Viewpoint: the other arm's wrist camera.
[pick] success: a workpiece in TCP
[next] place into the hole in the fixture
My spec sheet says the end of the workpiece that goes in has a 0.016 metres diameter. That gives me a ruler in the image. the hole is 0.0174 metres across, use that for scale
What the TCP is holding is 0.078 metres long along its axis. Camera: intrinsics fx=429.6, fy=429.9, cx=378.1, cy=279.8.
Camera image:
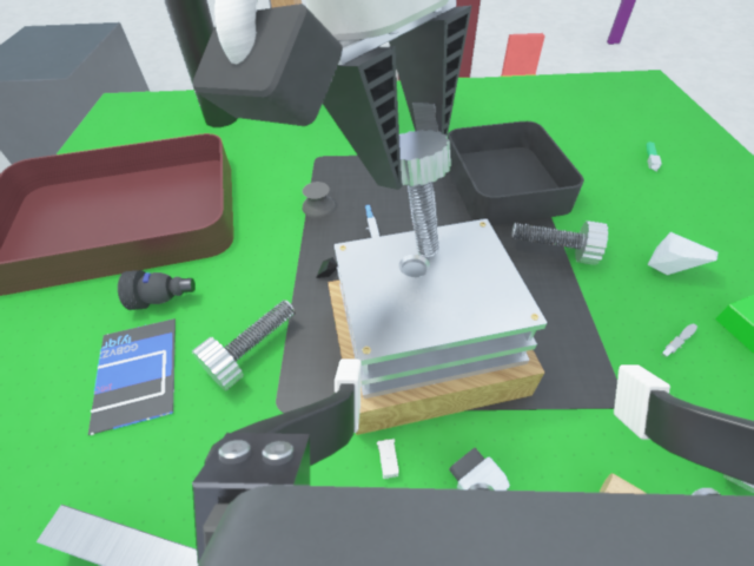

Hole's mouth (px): (414, 265)
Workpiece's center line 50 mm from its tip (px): (420, 186)
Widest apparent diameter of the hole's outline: 26 px
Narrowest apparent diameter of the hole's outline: 19 px
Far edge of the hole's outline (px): (415, 256)
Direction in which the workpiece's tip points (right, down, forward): [0.17, 0.74, 0.65]
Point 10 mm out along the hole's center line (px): (415, 255)
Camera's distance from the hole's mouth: 29.4 cm
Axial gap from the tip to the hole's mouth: 2.9 mm
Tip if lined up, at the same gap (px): (414, 262)
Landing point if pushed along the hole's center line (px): (427, 253)

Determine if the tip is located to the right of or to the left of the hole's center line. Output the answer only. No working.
Right

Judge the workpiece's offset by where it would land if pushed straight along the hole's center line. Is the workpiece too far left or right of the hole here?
right

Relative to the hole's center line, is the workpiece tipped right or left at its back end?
Left

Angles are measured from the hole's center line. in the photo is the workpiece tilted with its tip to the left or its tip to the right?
right

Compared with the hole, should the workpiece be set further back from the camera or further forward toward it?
Further forward

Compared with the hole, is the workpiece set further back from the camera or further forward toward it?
Further back

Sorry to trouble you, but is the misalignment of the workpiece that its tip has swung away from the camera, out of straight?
No

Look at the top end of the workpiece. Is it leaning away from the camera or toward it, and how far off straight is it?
Away from the camera, 6.7 degrees
